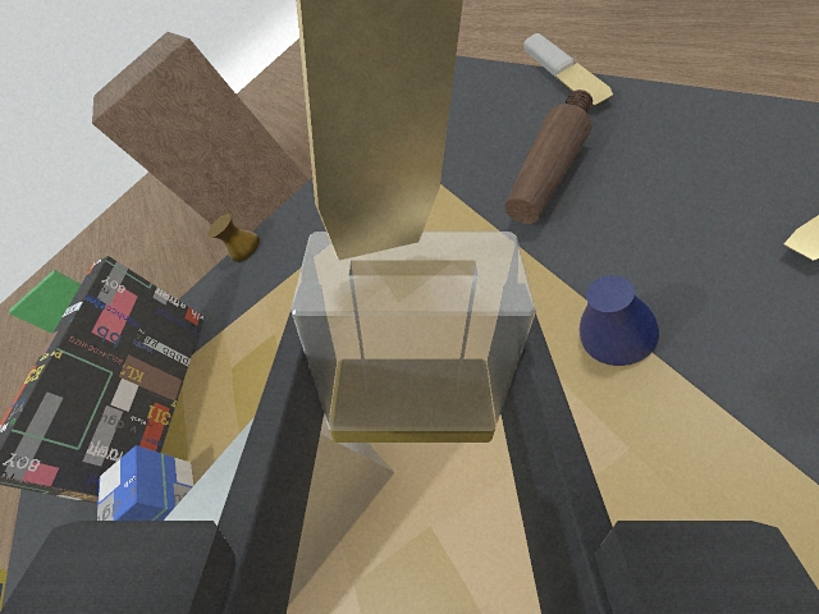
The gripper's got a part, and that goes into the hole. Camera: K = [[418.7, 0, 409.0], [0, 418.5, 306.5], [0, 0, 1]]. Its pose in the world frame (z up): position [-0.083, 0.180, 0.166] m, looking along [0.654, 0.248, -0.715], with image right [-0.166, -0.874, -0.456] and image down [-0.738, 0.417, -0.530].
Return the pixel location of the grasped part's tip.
(379, 249)
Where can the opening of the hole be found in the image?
(413, 267)
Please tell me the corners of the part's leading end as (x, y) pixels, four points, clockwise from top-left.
(337, 257), (416, 239), (418, 242), (338, 260)
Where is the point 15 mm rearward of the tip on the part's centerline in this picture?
(381, 137)
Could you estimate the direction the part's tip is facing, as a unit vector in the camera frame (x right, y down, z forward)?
[-0.07, 0.74, 0.67]
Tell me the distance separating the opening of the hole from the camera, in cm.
5.8 cm
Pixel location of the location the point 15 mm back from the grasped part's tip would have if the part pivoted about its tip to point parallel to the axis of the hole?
(371, 143)
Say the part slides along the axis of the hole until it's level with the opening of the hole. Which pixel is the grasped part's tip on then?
(380, 265)
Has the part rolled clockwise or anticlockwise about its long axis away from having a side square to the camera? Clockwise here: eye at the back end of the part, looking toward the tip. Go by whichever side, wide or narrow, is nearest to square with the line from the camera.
Anticlockwise
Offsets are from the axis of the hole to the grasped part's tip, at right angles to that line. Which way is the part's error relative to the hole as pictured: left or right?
Left
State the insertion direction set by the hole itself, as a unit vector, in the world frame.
[0.00, 0.46, -0.89]
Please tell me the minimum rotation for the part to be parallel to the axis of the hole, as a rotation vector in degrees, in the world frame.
[-5, -5, -2]
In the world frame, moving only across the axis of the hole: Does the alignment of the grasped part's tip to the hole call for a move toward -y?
Yes
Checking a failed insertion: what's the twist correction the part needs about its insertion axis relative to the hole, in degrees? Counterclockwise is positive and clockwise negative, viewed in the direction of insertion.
-27°
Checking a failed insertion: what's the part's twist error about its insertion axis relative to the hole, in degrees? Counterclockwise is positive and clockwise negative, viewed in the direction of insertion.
27°
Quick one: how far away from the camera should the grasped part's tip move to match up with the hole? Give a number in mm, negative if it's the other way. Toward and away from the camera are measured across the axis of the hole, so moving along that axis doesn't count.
-0.7
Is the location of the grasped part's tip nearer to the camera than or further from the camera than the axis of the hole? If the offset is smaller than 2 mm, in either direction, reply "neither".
neither
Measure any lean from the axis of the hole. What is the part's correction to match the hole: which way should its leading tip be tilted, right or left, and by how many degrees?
Right, 4 degrees
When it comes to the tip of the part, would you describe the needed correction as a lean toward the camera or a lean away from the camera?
Away
